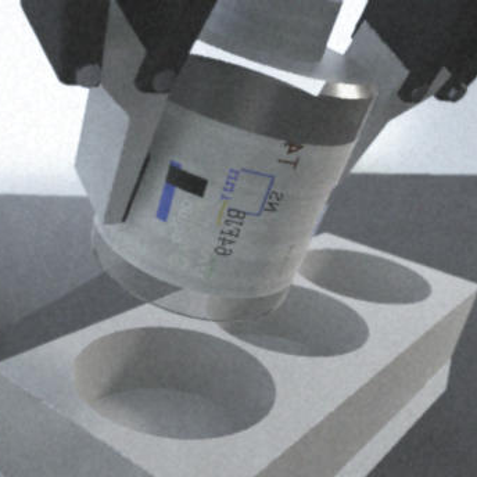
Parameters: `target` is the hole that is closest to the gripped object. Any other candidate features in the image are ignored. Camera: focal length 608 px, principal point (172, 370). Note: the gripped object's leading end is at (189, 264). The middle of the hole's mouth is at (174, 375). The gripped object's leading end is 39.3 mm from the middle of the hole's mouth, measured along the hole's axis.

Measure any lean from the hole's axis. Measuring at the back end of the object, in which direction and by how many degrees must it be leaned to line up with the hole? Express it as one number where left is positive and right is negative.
+9°
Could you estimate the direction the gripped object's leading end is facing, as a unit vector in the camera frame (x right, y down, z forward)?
[-0.26, 0.75, 0.62]
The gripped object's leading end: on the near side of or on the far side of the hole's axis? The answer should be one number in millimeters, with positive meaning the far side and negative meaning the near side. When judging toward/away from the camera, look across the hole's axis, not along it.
-1.4
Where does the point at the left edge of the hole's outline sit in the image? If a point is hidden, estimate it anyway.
(73, 361)
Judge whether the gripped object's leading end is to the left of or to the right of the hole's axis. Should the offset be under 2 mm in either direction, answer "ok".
ok
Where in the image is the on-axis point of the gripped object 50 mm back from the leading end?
(245, 88)
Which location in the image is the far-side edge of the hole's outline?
(181, 328)
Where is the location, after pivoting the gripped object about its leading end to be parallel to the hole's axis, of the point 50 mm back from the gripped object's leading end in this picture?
(214, 77)
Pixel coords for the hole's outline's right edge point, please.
(275, 389)
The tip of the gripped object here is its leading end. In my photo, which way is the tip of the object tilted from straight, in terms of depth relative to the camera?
Away from the camera
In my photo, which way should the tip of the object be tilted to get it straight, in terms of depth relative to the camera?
Toward the camera
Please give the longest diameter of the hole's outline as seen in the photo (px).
205 px
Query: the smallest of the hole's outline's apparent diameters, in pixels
110 px
